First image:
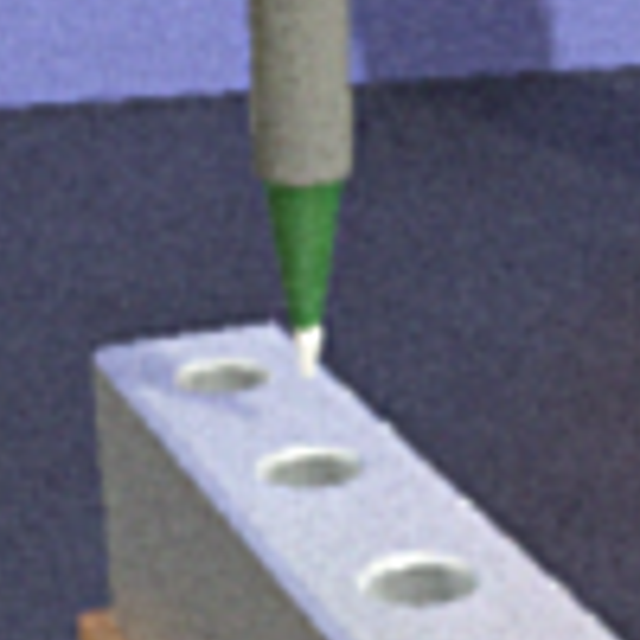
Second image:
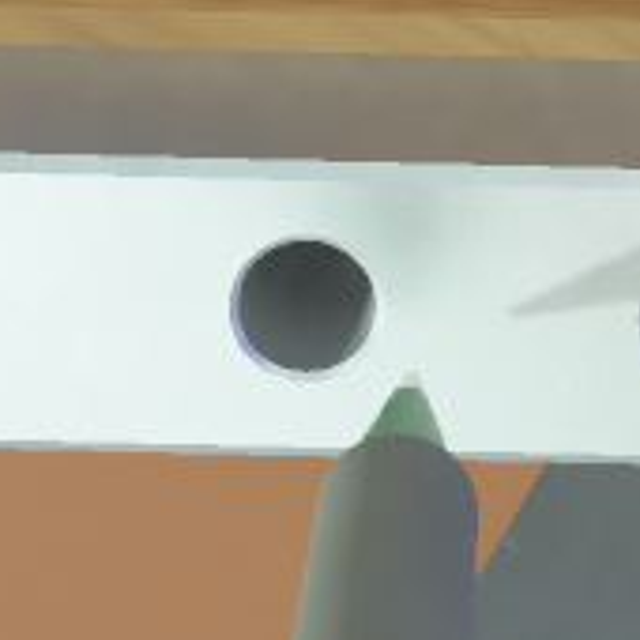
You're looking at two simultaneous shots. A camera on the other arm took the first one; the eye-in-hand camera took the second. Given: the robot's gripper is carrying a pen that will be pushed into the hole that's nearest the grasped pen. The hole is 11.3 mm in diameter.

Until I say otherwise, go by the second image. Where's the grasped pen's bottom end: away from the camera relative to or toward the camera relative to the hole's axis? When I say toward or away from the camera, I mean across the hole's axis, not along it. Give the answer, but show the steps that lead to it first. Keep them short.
The second image: leading end at (411, 377), hole at (306, 309)
The first image: leading end at (306, 376), hole at (311, 467)
Let g be the gap along the axis, d the offset away from the second image's camera, and s the offset to the right in the second image
s ≈ 8.2 mm
In the second image it looks 5.0 mm out along the axis: 0.33 g + 0.94 d - 0.06 s = 5.0
In the first image it looks 10.5 mm out along the axis: 0.93 g + 0.13 d + 0.35 s = 10.5
Solving: g = 7.8 mm, d = 3.1 mm
Final answer: away
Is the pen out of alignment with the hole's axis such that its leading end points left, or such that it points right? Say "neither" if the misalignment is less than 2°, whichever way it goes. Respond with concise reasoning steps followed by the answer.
Leading end at (411, 377)
30 mm back along its center line: (394, 538)
If it were straight, that would be at (424, 539)
The difference has a component of 29.7 px left
At about 15.04 px/mm, that's 29.7 / 15.04 = 2.0 mm
Its rear end leans asin(2.0 / 30) = 4° that way, so its leading end points right
Final answer: right
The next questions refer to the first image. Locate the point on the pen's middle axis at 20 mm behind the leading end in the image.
(302, 211)
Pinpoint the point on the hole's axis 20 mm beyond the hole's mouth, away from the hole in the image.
(304, 299)
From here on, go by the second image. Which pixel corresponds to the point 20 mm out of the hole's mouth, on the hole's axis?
(303, 400)
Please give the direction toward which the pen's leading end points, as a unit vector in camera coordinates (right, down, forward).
[0.07, -0.24, 0.97]
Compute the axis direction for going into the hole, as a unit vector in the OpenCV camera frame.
[0.00, -0.24, 0.97]
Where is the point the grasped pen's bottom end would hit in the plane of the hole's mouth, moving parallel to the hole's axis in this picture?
(408, 342)
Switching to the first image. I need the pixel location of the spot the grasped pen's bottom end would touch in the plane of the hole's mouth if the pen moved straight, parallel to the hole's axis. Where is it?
(309, 439)
